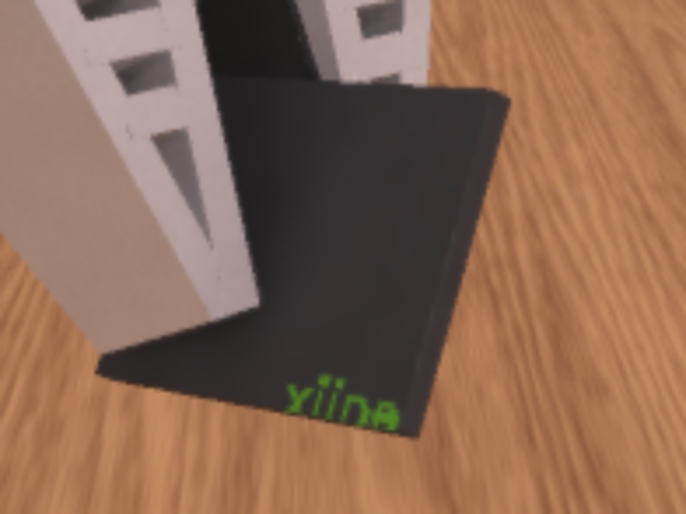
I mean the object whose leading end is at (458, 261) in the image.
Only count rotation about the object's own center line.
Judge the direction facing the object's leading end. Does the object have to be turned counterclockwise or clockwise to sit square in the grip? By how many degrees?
Counterclockwise, 31.1°

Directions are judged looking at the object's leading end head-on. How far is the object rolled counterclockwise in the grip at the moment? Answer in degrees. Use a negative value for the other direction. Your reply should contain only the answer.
-31.1

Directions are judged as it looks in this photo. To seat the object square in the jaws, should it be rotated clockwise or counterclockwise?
Counterclockwise

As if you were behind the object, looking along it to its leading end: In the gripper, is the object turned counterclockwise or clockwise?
Counterclockwise
